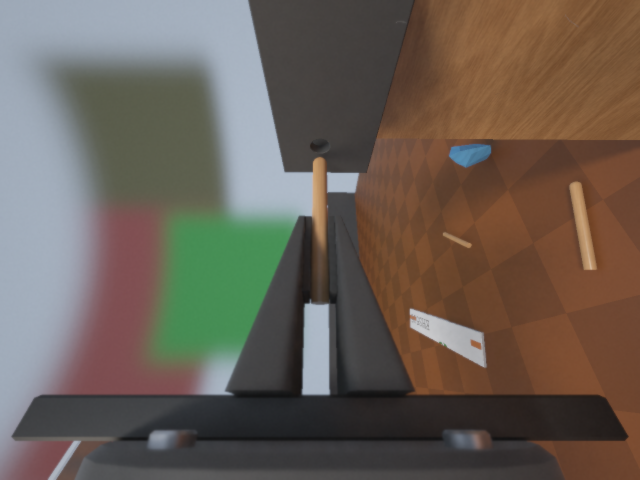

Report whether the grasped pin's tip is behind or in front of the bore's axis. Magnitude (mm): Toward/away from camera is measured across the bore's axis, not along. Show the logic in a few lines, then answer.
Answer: Leading end at (320, 159), bore at (320, 146)
Gap along the axis ≈ 1.3 mm
Pushed straight in, it lands at (320, 156)
Its miss has a component of 9.8 px away from the viewer
Scale that way ≈ 2.08 px/mm
Offset = 9.8 / 2.08 = 4.7 mm
So: 4.7 mm behind

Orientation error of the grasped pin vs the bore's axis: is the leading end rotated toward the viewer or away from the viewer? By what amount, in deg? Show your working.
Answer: If it were straight, the grasped pin would be seen about 49° from end-on
It's seen about 47° from end-on
Its tail end leans 49 - 47 = 2° toward the viewer, so its leading end points away from the viewer
So: 2 degrees away
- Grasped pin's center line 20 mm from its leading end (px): (320, 208)
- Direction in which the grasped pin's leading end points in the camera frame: [0.00, -0.91, 0.41]
